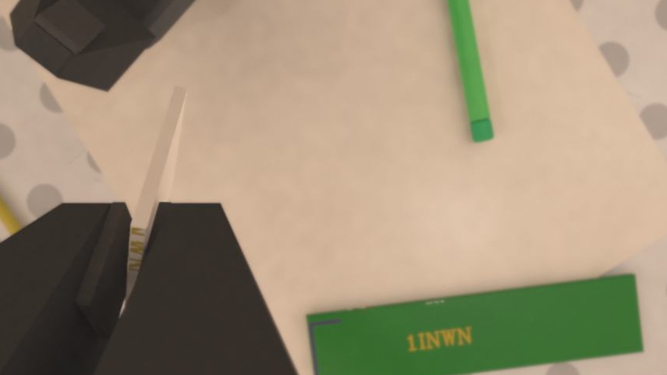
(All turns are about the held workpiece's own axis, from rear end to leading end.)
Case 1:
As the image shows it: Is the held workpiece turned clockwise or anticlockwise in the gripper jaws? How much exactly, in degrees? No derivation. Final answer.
18° clockwise
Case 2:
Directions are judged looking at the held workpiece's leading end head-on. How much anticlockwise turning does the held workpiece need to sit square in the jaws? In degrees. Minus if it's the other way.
-18
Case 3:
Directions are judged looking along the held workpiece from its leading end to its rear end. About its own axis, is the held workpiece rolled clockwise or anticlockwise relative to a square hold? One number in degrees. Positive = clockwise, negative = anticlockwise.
-18
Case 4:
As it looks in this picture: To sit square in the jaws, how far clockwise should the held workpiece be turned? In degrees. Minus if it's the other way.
-18
